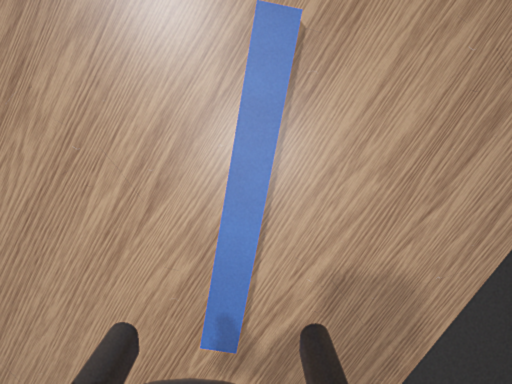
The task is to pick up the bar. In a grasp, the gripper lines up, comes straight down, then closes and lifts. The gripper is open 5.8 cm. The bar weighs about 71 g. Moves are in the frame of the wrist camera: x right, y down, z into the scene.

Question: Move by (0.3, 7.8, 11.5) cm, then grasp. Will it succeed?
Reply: No

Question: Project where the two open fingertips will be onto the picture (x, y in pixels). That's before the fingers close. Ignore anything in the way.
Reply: (203, 367) and (280, 367)

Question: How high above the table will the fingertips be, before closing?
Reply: 0.5 cm

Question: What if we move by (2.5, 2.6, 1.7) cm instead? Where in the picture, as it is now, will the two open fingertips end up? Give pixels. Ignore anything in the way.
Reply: (216, 380) and (352, 380)

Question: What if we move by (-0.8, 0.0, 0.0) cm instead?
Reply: (118, 339) and (277, 340)

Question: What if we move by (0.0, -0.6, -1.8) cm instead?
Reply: (117, 350) and (307, 351)
